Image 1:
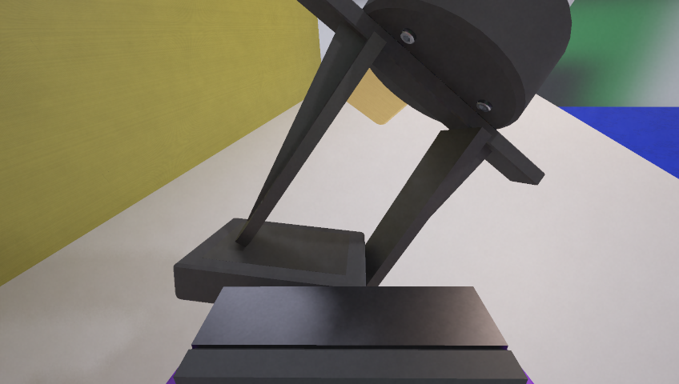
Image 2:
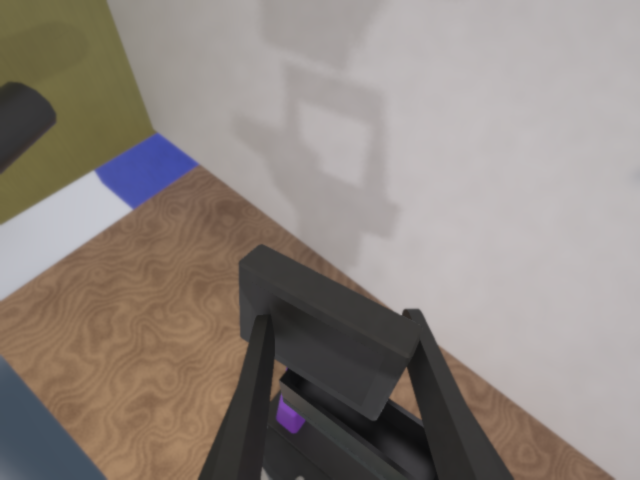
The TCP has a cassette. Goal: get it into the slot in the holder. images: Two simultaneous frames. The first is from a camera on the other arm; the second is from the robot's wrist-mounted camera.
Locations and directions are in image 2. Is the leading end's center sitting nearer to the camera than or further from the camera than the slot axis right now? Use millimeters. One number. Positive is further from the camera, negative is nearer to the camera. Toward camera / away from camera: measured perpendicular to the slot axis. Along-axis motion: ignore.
11.5
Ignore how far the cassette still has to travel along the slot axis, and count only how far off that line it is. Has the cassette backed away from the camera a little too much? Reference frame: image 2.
Yes
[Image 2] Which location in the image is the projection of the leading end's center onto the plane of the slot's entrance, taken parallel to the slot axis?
(311, 372)
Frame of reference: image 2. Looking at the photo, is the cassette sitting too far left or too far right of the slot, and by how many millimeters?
Too far left, 20.4 mm
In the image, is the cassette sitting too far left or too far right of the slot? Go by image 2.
Left
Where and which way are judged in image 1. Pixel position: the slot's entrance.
(347, 313)
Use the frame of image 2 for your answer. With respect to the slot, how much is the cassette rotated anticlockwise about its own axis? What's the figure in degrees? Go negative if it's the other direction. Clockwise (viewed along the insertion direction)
6
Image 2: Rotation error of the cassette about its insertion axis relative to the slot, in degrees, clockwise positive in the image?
-6
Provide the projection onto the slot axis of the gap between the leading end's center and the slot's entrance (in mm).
7.1 mm
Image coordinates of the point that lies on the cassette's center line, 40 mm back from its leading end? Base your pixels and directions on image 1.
(297, 237)
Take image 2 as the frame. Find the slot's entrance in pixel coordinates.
(363, 411)
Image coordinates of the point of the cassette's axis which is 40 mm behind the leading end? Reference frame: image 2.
(326, 292)
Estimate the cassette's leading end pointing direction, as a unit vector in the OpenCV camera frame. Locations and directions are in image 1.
[-0.08, 0.26, -0.96]
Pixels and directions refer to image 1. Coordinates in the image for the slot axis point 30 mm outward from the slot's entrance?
(346, 247)
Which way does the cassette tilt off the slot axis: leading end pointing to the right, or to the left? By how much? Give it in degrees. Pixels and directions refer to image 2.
left, 7°
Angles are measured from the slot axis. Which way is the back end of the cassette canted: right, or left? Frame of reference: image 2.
It's canted right.
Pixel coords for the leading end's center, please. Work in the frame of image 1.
(266, 294)
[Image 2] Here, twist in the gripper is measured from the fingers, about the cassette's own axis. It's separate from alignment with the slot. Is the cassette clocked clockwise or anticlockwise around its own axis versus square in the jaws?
clockwise
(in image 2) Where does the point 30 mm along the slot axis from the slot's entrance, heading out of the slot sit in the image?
(373, 375)
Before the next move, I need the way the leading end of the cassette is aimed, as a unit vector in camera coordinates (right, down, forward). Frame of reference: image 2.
[-0.13, 0.75, 0.64]
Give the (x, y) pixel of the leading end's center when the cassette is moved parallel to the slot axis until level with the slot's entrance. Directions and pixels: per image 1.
(260, 313)
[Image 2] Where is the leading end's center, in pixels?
(310, 364)
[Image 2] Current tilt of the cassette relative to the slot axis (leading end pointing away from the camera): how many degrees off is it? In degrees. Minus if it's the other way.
-6
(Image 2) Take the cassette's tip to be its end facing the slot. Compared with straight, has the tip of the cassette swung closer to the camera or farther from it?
closer
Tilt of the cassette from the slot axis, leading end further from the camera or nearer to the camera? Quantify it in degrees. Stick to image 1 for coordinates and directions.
nearer, 8°
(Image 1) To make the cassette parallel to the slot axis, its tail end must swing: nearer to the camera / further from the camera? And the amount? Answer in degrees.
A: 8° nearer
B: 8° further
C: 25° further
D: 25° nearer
A
